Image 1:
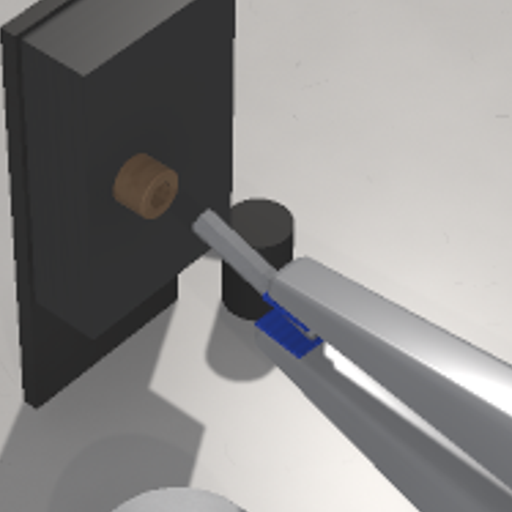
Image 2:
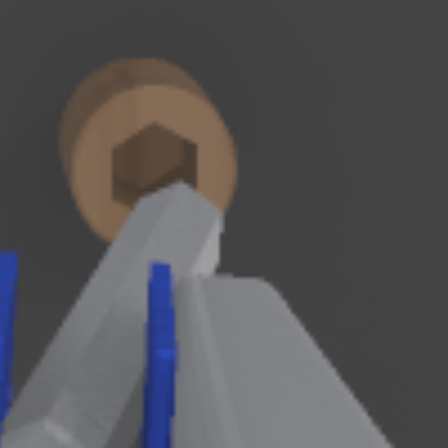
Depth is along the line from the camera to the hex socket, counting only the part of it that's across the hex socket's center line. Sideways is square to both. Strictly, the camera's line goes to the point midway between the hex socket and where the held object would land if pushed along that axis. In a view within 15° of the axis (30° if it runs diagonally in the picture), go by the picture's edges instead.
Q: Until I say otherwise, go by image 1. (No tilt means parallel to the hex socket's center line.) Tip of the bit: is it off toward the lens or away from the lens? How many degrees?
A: Toward the lens, 17°
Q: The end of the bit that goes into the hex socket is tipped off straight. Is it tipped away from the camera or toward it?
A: toward
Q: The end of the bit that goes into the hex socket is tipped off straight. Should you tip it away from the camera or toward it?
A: away
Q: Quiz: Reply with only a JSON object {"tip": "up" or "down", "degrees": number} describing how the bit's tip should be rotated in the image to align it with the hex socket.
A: {"tip": "down", "degrees": 11}
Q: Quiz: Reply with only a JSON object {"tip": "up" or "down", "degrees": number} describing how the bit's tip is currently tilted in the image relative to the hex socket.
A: {"tip": "up", "degrees": 11}
